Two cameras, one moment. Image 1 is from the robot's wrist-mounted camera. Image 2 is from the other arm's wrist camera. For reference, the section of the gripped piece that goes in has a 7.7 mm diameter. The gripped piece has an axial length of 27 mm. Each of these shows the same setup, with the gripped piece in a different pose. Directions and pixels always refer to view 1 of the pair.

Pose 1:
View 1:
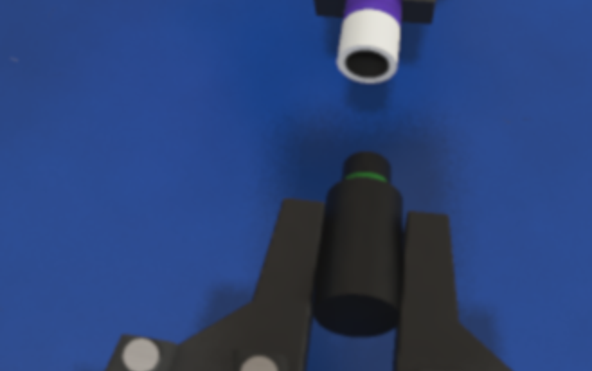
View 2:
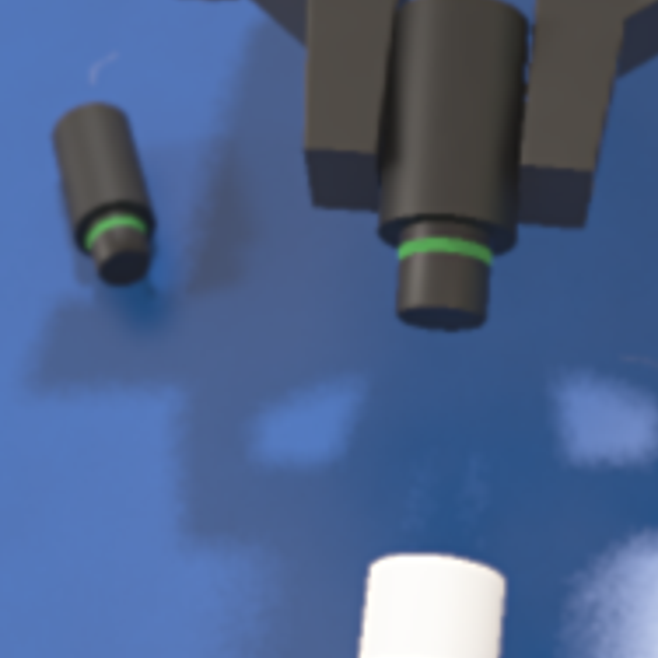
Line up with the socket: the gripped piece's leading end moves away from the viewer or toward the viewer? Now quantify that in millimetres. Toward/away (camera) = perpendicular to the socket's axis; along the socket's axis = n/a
away, 1.3 mm
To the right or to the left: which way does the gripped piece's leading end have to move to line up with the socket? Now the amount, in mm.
left, 1.8 mm
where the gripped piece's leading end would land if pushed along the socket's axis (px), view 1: (378, 60)

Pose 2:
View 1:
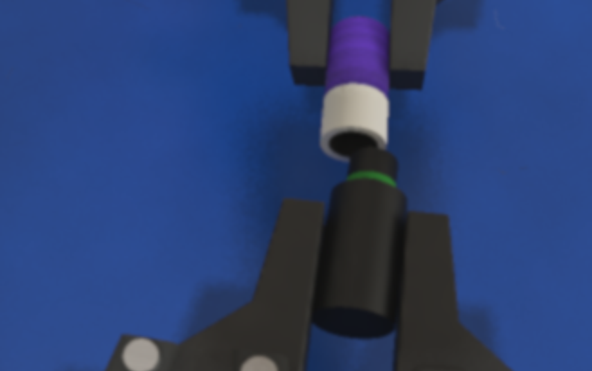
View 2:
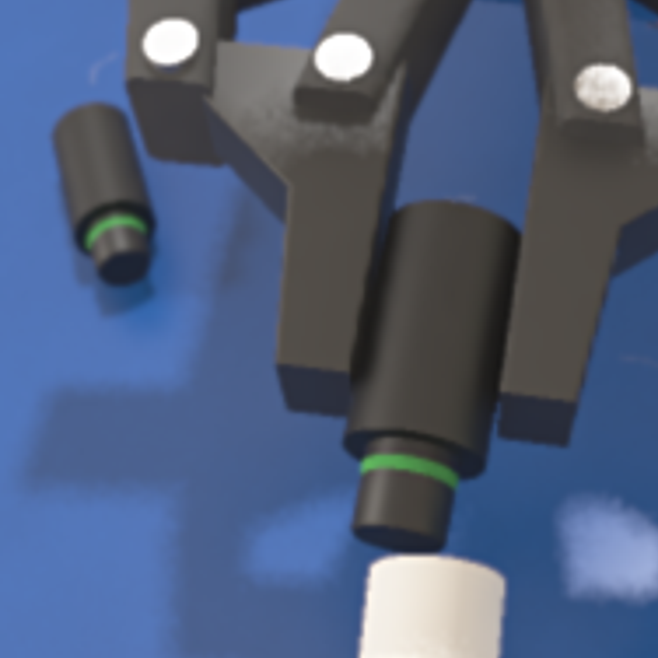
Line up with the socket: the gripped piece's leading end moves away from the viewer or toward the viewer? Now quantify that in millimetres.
0.0 mm
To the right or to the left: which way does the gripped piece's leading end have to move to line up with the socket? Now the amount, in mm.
left, 3.4 mm
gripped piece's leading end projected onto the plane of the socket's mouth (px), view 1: (374, 146)

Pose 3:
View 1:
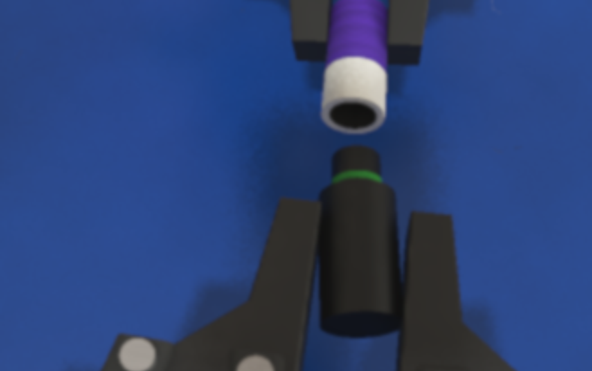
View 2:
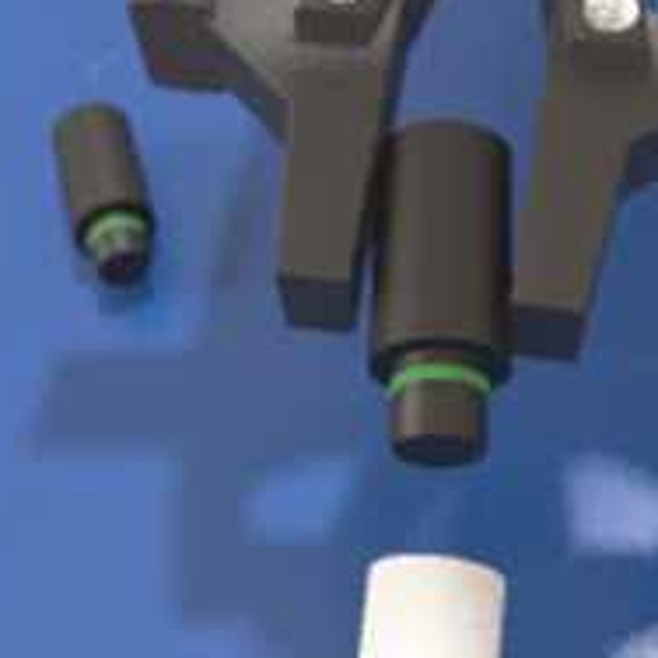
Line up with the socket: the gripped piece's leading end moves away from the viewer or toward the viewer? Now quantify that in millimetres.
away, 2.3 mm
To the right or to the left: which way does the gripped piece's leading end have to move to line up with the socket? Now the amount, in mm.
left, 0.9 mm
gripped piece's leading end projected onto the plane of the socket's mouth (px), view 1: (358, 107)

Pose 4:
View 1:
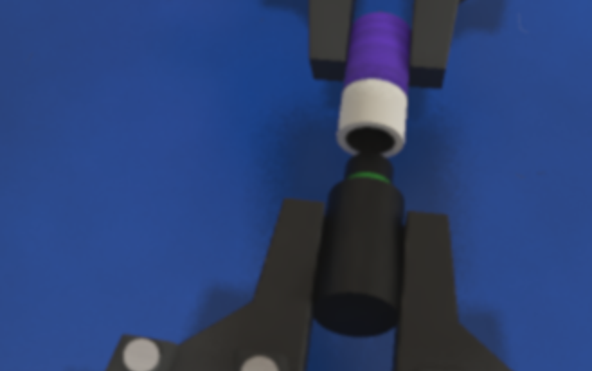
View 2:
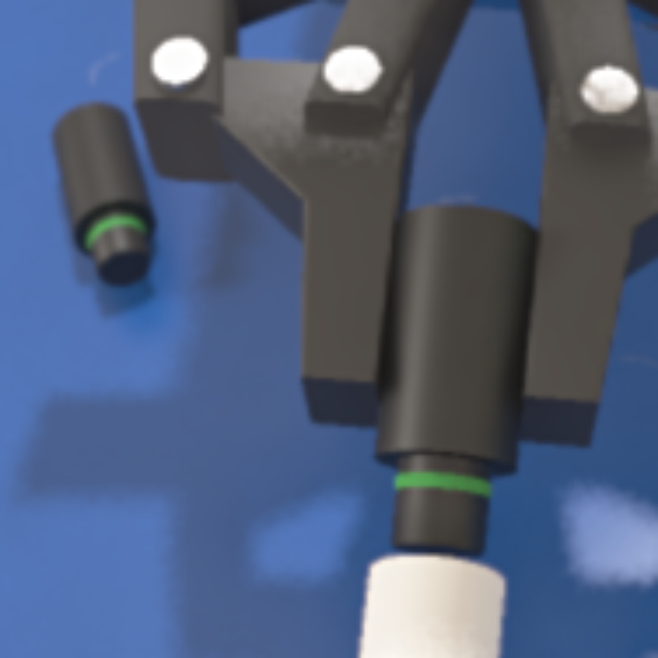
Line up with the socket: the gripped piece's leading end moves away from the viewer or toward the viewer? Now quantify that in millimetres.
toward, 3.0 mm
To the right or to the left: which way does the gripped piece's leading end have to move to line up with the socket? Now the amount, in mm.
left, 0.3 mm
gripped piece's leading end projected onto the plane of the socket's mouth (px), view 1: (371, 151)

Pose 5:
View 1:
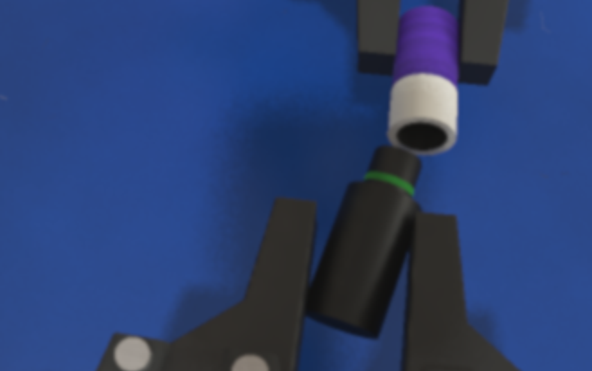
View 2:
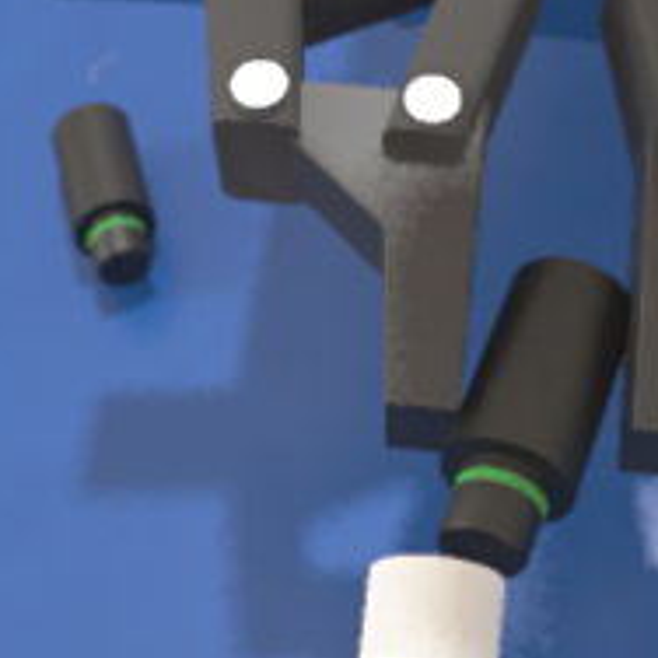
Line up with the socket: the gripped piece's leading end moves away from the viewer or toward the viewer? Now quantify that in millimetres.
toward, 1.6 mm
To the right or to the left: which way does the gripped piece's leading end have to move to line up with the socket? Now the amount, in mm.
right, 3.3 mm
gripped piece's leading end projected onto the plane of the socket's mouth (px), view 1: (400, 141)

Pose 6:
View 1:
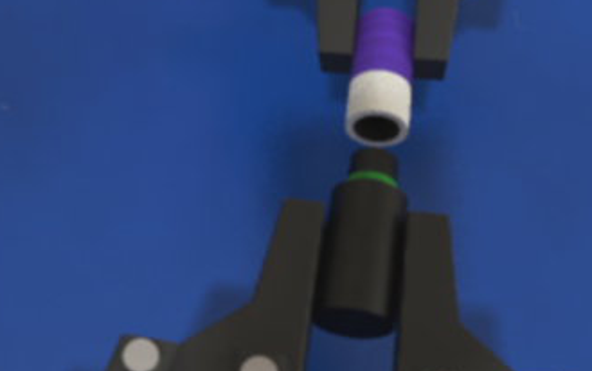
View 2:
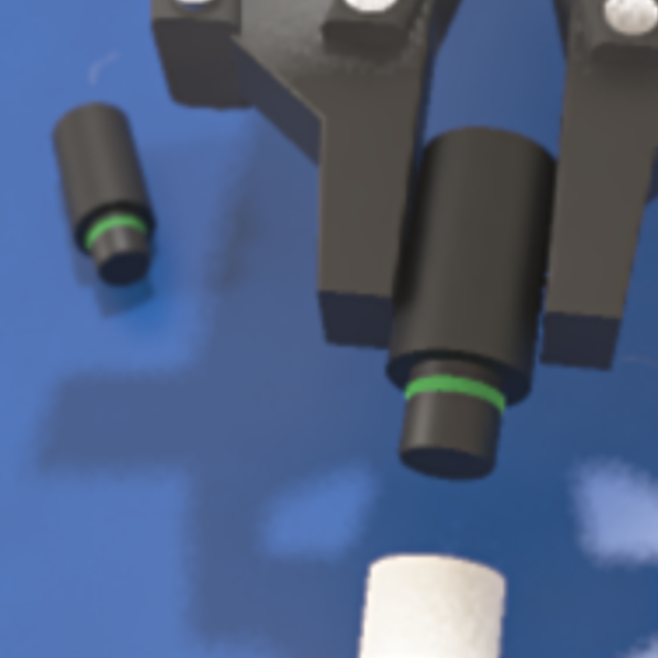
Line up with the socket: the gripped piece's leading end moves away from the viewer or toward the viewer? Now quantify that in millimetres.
away, 3.2 mm
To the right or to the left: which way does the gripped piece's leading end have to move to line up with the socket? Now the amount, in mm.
left, 0.2 mm
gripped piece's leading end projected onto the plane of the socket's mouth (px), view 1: (378, 117)
